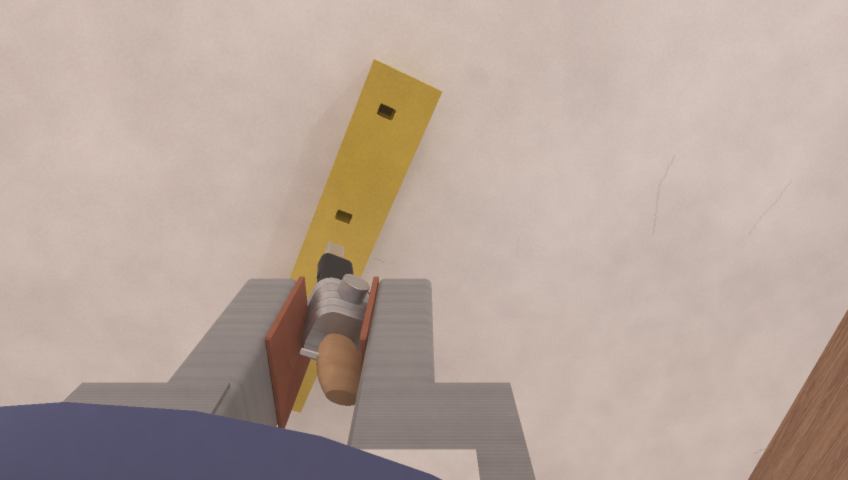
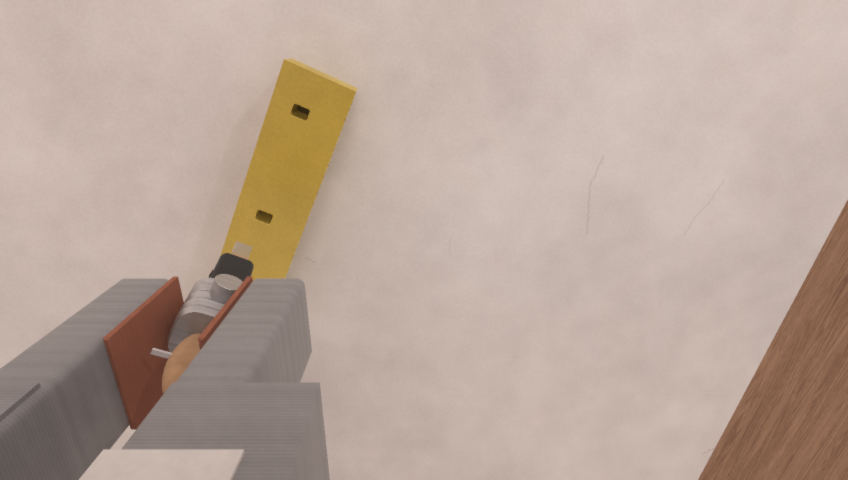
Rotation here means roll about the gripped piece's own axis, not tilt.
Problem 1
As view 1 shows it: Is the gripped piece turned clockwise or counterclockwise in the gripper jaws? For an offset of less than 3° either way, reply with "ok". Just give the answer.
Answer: clockwise
